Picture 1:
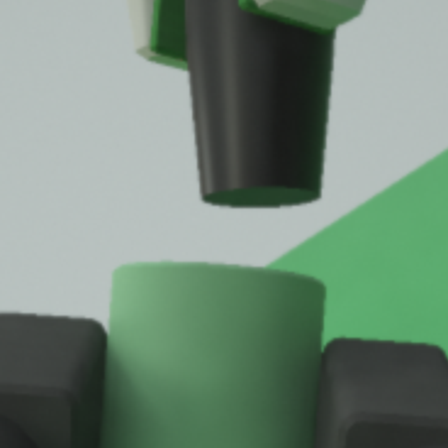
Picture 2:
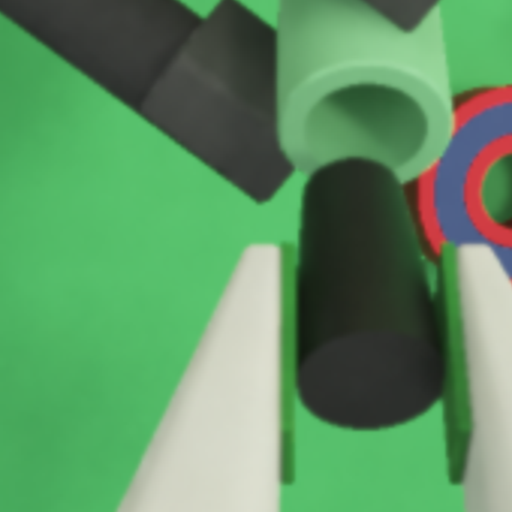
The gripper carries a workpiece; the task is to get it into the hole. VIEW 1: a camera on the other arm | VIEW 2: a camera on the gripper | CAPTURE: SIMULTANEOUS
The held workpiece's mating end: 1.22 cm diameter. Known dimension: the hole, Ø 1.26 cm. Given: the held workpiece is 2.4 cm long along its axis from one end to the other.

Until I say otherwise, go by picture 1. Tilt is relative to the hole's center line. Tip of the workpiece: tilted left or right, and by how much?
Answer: Right by 5°

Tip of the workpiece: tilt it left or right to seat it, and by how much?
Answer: Left by 5°

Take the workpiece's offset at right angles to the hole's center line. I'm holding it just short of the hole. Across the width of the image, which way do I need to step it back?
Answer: To the left.
